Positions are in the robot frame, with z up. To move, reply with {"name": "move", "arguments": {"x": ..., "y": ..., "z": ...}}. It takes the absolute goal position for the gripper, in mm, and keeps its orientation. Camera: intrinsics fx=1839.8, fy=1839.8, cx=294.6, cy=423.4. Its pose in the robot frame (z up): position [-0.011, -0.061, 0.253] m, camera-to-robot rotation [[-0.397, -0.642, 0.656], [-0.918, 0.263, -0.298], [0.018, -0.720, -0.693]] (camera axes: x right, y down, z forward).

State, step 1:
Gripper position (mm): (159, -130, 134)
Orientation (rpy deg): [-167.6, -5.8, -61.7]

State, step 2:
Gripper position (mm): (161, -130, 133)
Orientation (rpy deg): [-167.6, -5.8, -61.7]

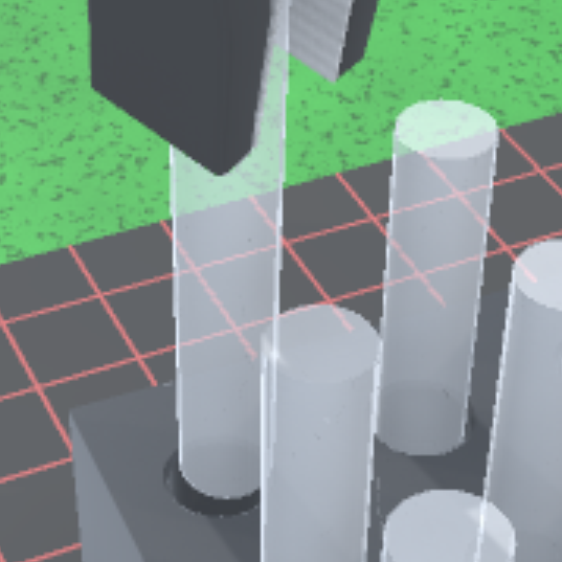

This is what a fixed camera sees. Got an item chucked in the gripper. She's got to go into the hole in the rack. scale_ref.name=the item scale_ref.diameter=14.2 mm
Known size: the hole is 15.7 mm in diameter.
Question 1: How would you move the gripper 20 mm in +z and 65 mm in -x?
{"name": "move", "arguments": {"x": 96, "y": -130, "z": 153}}

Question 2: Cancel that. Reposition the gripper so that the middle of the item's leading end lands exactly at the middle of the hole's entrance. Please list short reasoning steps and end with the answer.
Now at (161, -130, 133)
Move by (0, 1, -2)
x: 161 + 0 = 161
y: -130 + 1 = -129
z: 133 - 2 = 131
=> {"name": "move", "arguments": {"x": 161, "y": -129, "z": 131}}
